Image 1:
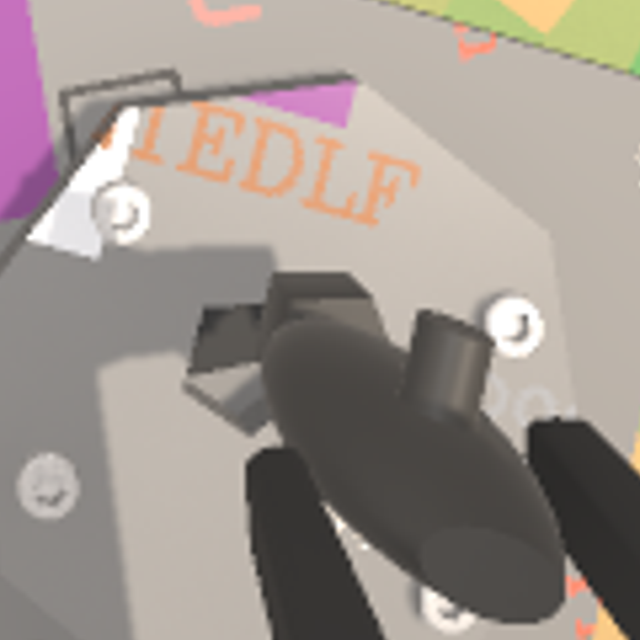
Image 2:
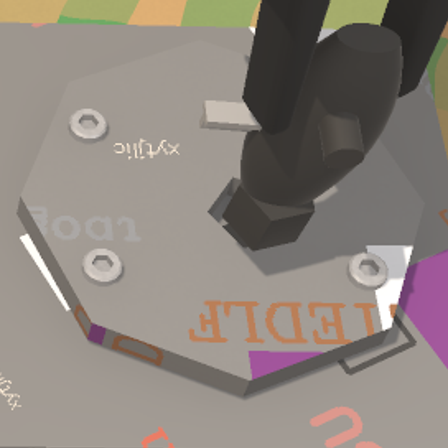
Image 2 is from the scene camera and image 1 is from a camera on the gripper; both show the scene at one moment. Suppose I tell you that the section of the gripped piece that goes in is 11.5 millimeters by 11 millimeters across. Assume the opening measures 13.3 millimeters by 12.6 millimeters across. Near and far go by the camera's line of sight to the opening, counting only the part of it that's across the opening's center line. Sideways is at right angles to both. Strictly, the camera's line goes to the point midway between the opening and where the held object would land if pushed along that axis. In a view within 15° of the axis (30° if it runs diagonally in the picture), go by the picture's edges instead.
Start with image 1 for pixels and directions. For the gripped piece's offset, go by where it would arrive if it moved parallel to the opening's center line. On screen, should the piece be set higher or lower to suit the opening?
lower

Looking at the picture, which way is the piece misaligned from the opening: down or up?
Up

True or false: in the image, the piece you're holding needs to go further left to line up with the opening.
True

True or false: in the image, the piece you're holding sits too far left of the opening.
False

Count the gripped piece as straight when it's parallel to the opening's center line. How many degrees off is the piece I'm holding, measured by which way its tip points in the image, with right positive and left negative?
4°

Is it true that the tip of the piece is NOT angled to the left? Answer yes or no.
yes

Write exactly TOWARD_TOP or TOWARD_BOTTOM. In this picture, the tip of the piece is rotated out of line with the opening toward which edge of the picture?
TOWARD_BOTTOM
